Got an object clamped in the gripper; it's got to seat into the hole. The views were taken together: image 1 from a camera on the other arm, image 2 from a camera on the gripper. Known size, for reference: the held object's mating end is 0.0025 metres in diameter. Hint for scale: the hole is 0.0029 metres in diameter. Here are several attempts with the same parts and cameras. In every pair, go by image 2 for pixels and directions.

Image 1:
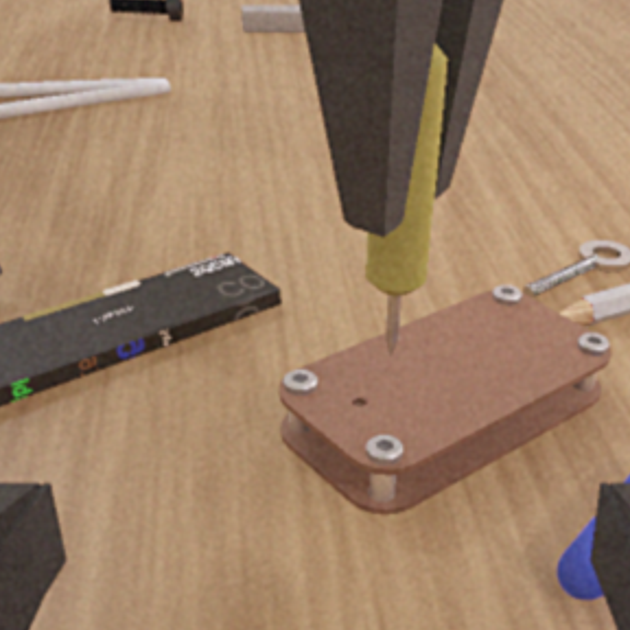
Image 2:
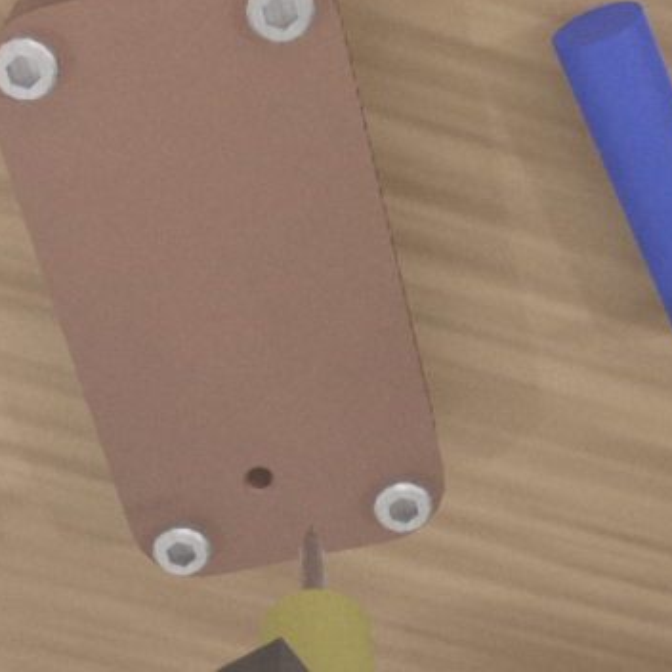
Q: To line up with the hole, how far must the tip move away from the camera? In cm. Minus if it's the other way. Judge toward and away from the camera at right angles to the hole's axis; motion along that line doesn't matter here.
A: 0.34

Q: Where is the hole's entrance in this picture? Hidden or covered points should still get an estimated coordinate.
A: (259, 480)

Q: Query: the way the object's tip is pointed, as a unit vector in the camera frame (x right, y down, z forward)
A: [0.00, -0.39, 0.92]

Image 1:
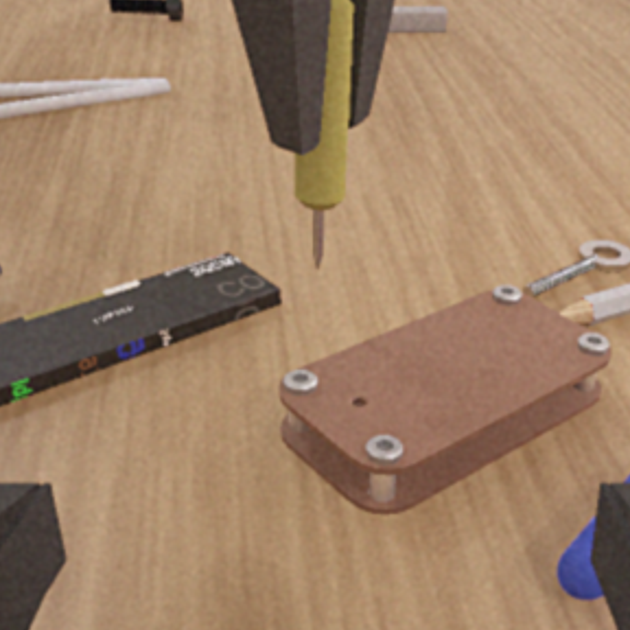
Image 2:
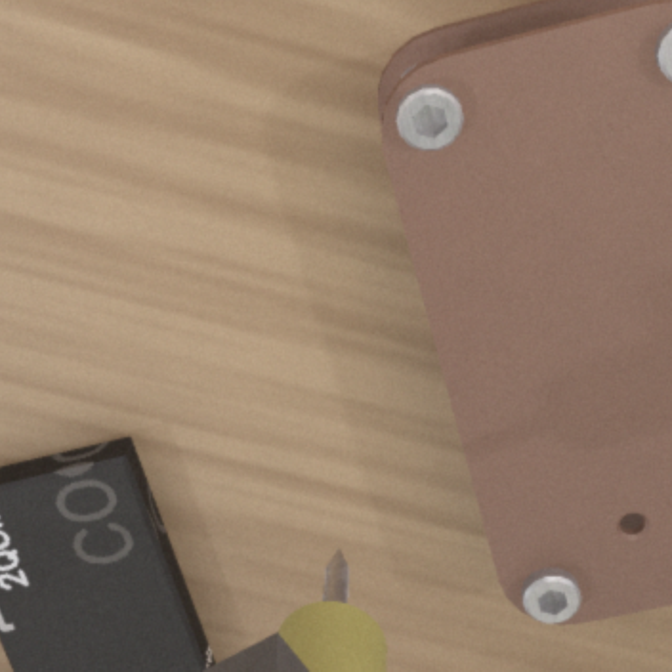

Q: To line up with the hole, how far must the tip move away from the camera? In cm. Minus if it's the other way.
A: 1.12

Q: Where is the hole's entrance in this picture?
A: (633, 526)

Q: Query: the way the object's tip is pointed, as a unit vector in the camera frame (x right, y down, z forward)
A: [0.09, -0.32, 0.94]

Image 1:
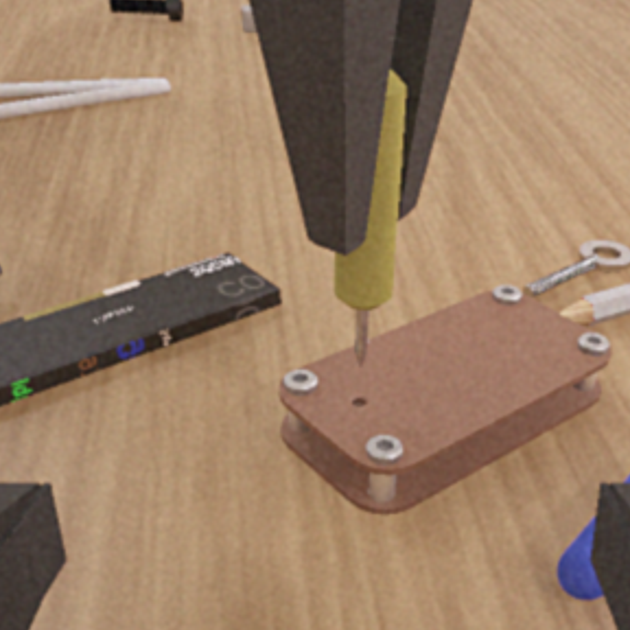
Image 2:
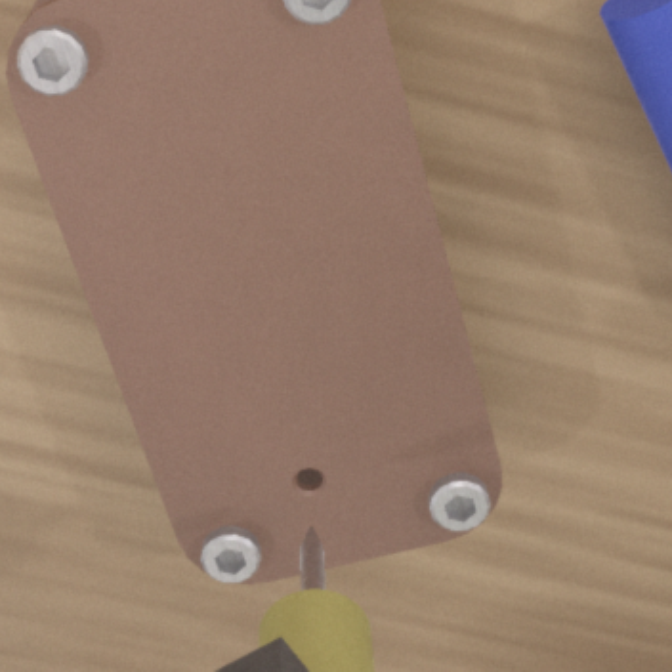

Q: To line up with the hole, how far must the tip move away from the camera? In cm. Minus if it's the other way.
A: 0.00

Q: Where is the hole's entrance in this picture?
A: (309, 482)

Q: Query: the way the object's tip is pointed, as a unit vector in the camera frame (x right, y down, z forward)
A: [0.00, -0.39, 0.92]

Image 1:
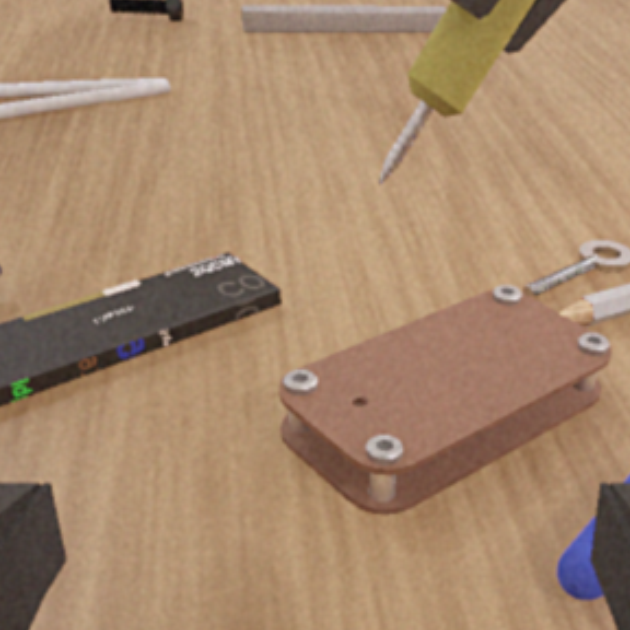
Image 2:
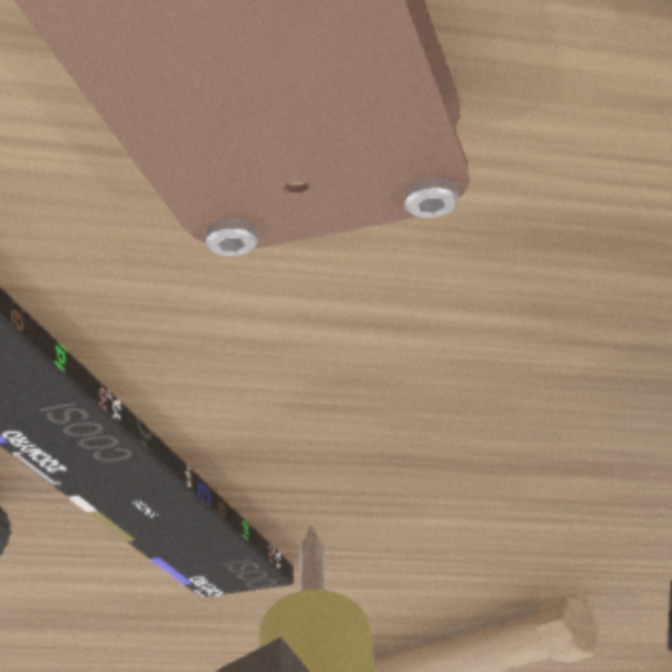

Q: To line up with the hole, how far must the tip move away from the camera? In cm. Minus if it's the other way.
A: 0.24

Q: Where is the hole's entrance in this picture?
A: (297, 189)

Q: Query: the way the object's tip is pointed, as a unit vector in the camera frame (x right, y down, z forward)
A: [0.00, -0.39, 0.92]

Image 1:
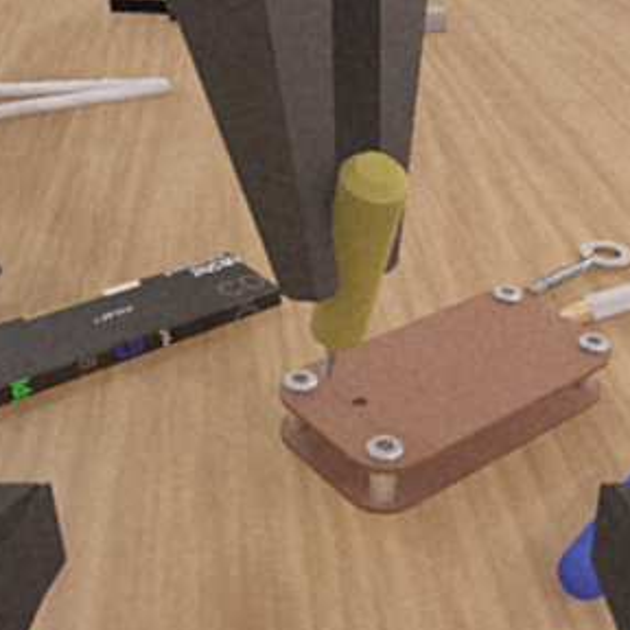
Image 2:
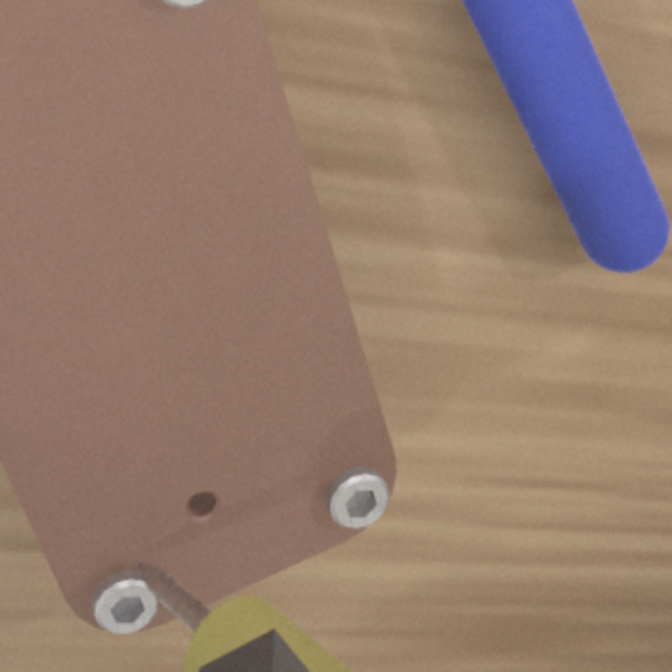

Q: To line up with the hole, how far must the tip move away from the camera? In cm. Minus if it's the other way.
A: -0.23

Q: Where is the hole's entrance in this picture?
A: (203, 506)

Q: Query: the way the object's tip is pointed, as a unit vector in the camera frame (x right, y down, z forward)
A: [-0.61, -0.27, 0.75]

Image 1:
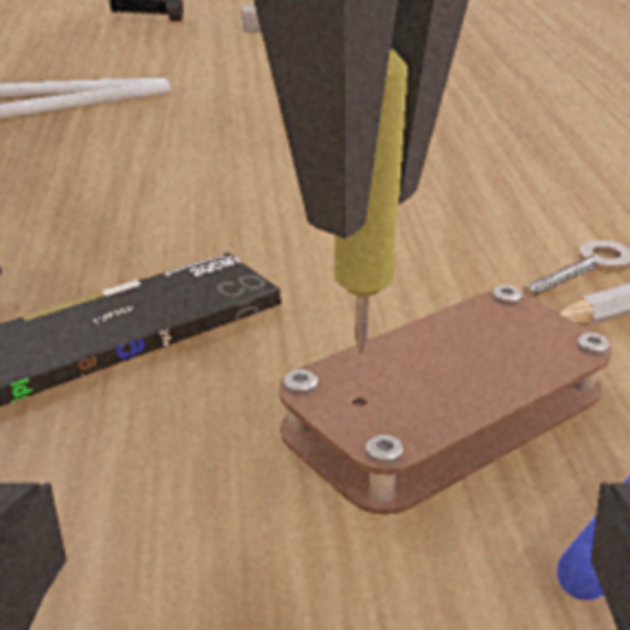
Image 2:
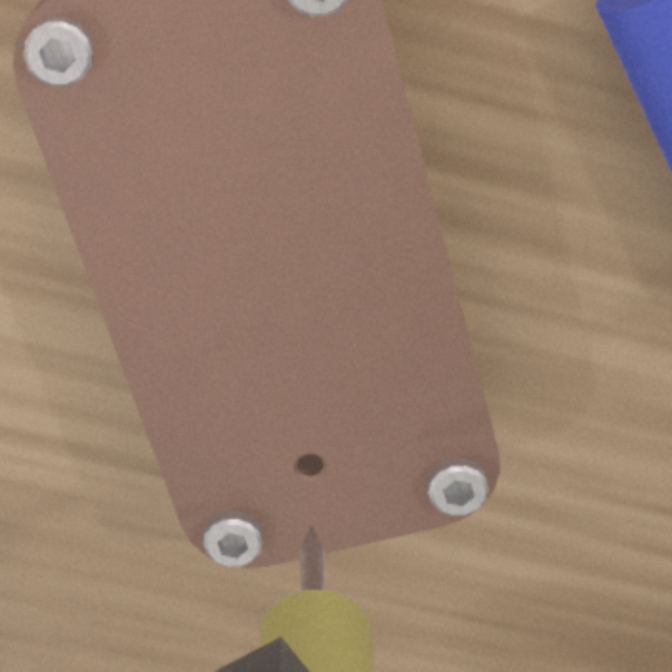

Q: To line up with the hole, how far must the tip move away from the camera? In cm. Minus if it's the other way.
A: 0.00

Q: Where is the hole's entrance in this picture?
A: (310, 467)

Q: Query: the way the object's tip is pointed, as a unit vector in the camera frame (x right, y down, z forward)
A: [0.00, -0.39, 0.92]
